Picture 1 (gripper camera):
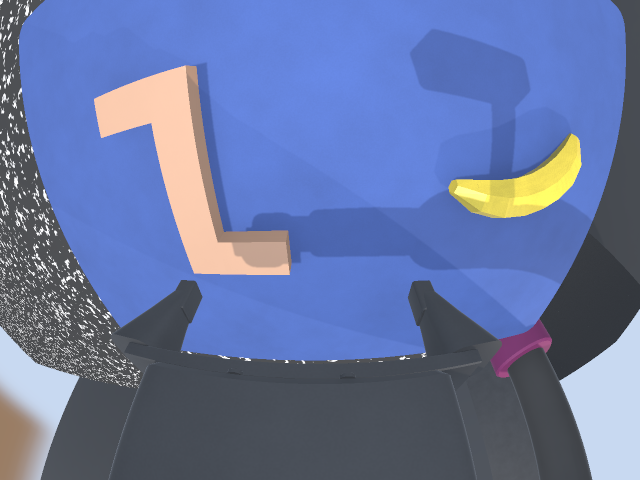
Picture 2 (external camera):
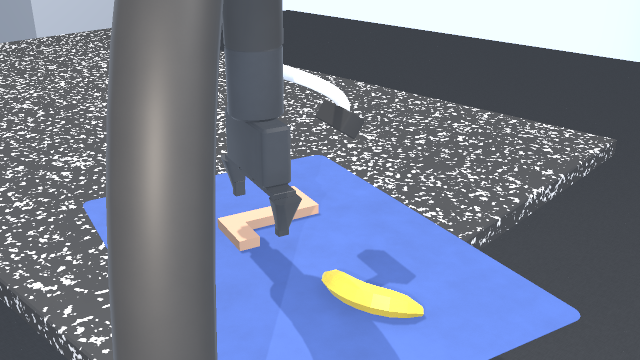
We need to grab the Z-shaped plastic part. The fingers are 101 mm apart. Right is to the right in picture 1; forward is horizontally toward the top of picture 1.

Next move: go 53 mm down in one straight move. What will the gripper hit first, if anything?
The Z-shaped plastic part
